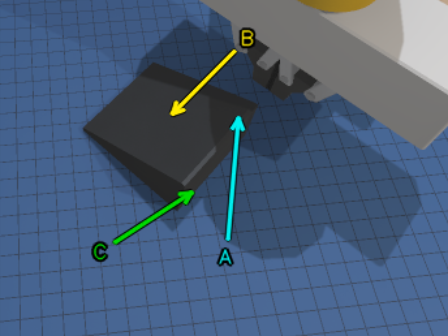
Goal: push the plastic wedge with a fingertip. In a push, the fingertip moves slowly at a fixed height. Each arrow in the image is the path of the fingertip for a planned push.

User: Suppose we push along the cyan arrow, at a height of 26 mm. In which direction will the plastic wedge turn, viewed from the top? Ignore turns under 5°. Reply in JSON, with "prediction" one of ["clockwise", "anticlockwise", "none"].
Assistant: {"prediction": "anticlockwise"}
